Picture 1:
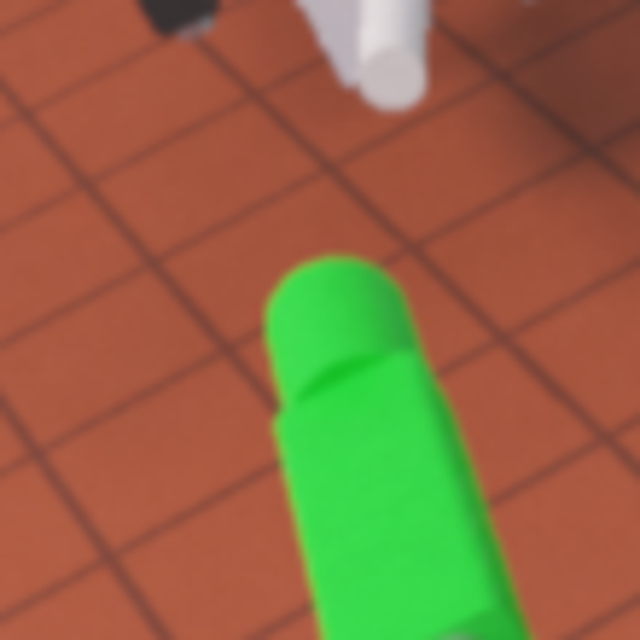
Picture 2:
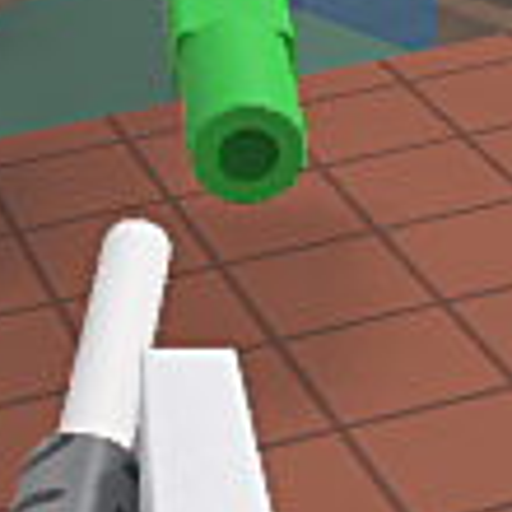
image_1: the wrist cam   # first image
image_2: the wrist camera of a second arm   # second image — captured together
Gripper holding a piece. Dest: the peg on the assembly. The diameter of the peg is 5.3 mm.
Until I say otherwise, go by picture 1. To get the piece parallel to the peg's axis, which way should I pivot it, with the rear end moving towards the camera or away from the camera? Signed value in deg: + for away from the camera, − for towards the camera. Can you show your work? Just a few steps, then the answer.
Leading end at (338, 323)
30 mm back along its center line: (393, 515)
If it were straight, that would be at (323, 539)
The difference has a component of 25.5 px towards the camera
At about 12.64 px/mm, that's 25.5 / 12.64 = 2.0 mm
Its rear end leans asin(2.0 / 30) = 4° that way, so its leading end points away from the camera
Answer: 4
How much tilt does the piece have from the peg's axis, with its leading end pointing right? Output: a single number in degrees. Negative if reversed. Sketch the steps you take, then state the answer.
Leading end at (338, 323)
30 mm back along its center line: (393, 515)
If it were straight, that would be at (323, 539)
The difference has a component of 68.8 px right
At about 15.05 px/mm, that's 68.8 / 15.05 = 4.6 mm
Its rear end leans asin(4.6 / 30) = 9° that way, so its leading end points left
Answer: -9
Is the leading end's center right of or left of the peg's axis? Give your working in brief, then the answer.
Leading end at (338, 323), peg at (392, 78)
Gap along the axis ≈ 25.2 mm
Pushed straight on, it lands at (348, 176)
Its miss has a component of 38.0 px left
Scale that way ≈ 12.34 px/mm
Offset = 38.0 / 12.34 = 3.1 mm
Answer: Left
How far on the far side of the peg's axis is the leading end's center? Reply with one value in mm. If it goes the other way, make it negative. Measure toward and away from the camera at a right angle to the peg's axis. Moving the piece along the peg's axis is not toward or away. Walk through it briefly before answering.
Picture 1: leading end at (338, 323), peg at (392, 78)
Picture 2: leading end at (247, 155), peg at (137, 247)
Let g be the gap along the axis, d the offset away from picture 1's camera, and s the offset to the right in picture 1
s ≈ -3.1 mm
In picture 1 it looks 18.2 mm out along the axis: 0.4 g + 0.92 d + 0.02 s = 18.2
In picture 2 it looks 10.3 mm out along the axis: 0.57 g - 0.64 d - 0.52 s = 10.3
Solving: g = 25.2 mm, d = 8.9 mm
Answer: 8.9
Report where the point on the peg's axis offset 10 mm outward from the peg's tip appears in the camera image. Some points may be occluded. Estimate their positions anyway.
(389, 130)
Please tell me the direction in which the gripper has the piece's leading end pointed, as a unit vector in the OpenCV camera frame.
[-0.23, -0.57, 0.79]
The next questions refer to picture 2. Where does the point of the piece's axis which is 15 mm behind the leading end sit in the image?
(234, 74)
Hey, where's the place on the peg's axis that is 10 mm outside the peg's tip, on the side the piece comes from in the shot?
(151, 180)
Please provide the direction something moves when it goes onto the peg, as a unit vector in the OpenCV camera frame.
[-0.11, 0.61, -0.79]
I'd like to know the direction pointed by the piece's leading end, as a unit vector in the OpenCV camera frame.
[0.06, 0.60, -0.80]
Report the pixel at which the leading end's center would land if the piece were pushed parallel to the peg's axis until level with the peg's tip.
(222, 318)
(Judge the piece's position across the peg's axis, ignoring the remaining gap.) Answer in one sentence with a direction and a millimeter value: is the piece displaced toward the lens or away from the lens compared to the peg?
It is displaced 5.3 mm away from the lens.
